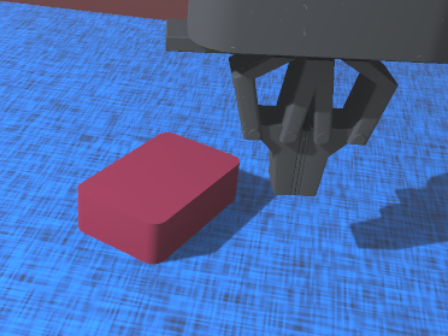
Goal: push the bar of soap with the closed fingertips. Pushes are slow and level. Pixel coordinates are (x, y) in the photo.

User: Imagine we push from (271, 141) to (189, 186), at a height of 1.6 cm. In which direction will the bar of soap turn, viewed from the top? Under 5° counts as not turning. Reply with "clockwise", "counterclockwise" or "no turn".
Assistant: clockwise
